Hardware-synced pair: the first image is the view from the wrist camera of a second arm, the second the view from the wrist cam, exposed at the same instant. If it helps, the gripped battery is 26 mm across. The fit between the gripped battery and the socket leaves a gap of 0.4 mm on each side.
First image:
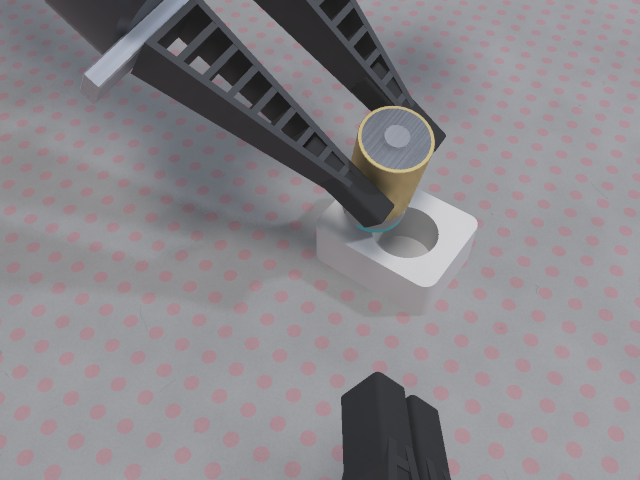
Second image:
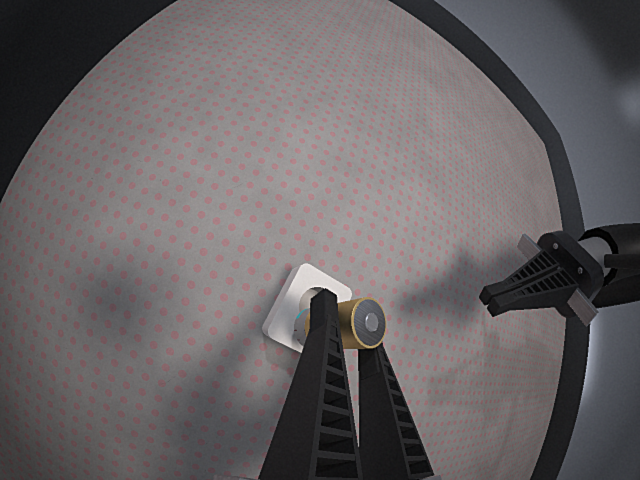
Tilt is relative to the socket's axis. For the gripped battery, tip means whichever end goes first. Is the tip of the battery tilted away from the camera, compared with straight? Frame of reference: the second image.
No

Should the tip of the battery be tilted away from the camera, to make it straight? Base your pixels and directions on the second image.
Yes

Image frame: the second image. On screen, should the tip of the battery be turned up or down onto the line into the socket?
up

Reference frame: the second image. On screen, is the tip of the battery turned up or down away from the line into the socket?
down

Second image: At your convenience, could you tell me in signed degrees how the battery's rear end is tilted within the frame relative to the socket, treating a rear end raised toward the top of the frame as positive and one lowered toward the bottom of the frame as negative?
+8°

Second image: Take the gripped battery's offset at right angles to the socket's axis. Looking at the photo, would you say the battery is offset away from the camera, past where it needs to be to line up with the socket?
No

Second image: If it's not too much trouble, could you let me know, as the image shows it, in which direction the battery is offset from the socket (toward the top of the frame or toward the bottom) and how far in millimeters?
Toward the bottom of the frame, 14.7 mm

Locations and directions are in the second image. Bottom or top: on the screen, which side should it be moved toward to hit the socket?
top
